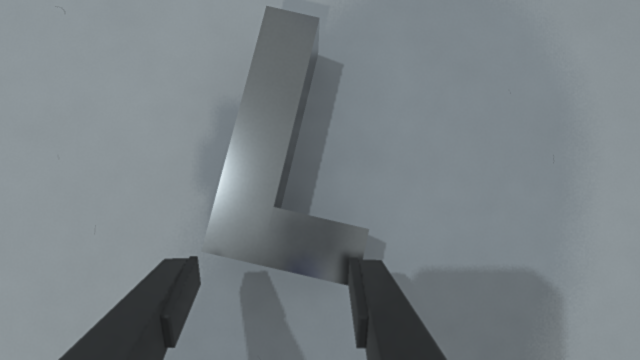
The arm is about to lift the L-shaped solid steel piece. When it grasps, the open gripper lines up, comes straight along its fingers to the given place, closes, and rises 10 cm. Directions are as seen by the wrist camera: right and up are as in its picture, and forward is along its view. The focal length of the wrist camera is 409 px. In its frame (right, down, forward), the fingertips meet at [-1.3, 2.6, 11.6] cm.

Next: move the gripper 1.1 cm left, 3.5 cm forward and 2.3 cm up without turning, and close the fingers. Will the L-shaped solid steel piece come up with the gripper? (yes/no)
no

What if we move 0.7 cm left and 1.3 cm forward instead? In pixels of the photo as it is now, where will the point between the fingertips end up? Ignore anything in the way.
[256, 261]

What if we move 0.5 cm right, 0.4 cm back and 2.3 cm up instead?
[289, 188]

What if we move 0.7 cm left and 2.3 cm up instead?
[251, 188]

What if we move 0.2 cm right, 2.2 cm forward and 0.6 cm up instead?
[286, 237]
